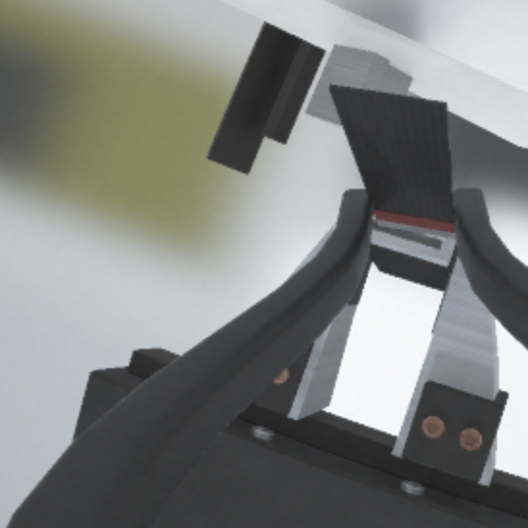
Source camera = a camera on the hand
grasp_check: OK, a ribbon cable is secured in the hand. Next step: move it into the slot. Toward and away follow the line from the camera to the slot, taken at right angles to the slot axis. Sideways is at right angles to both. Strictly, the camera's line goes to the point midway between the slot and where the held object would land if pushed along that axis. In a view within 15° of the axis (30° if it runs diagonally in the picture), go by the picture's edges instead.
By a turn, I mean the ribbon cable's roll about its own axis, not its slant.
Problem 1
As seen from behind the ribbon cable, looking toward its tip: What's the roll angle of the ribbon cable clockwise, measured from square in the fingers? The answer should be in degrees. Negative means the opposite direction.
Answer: 12
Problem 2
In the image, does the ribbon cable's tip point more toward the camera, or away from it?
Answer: Away
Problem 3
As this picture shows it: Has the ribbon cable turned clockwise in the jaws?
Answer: Yes
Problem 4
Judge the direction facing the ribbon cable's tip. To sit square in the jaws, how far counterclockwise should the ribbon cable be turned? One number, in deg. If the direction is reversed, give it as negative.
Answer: -12
